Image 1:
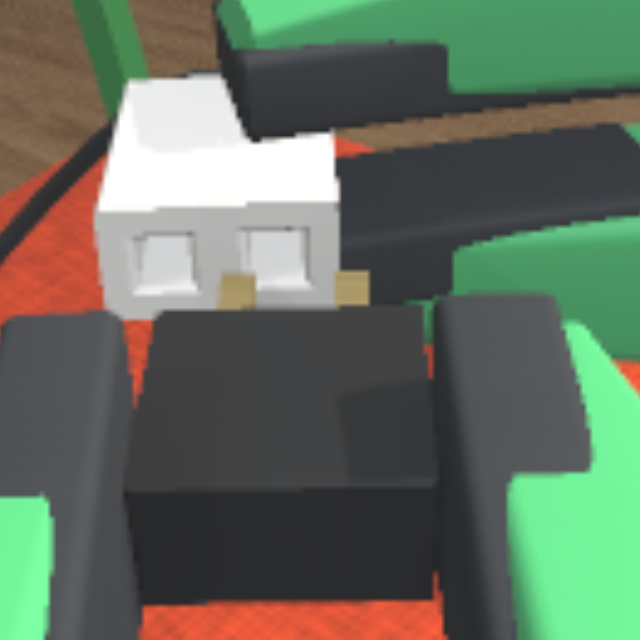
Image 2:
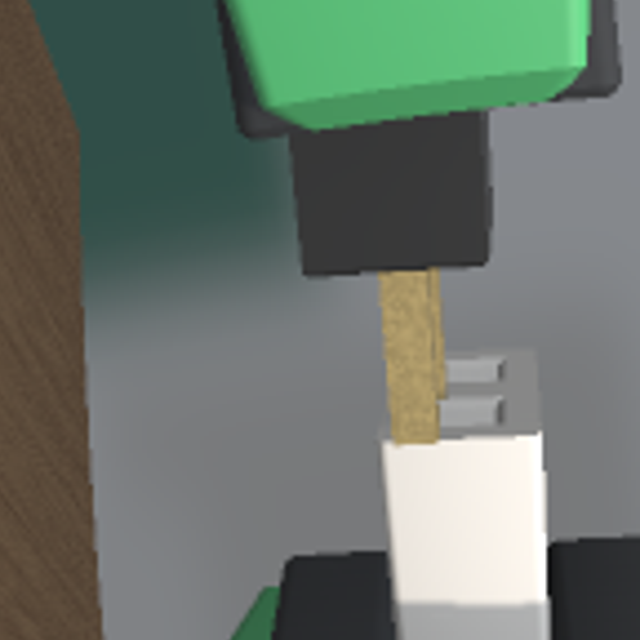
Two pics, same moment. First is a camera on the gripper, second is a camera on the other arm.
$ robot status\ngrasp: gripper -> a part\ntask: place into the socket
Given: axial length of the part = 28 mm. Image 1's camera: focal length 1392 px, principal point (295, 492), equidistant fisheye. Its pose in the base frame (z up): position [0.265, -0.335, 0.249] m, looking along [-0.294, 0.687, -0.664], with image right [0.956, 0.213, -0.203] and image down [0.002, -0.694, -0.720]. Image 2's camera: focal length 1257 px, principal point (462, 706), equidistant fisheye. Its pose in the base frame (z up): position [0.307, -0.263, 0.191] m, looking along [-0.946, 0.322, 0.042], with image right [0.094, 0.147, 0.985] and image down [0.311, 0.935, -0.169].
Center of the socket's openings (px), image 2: (463, 390)
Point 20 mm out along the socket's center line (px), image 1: (207, 429)

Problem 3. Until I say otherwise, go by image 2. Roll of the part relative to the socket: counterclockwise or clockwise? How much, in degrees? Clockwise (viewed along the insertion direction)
0°
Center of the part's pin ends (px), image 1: (295, 286)
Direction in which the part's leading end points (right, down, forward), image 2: [0.06, 0.86, 0.51]
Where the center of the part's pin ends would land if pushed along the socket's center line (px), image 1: (295, 283)

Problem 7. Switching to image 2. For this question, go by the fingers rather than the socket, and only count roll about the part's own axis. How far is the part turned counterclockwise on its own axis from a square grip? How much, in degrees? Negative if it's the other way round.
0
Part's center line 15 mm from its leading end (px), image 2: (401, 152)
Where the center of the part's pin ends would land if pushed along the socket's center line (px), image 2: (422, 421)
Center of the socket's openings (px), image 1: (219, 261)
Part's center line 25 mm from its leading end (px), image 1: (284, 512)
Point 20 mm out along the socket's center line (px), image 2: (440, 59)

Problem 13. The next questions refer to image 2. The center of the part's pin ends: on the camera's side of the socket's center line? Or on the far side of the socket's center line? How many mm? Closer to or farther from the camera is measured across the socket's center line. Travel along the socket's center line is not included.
Camera's side, 5.2 mm

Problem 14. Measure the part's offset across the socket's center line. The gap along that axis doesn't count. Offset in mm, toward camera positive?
5.2 mm
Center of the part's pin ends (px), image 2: (422, 415)
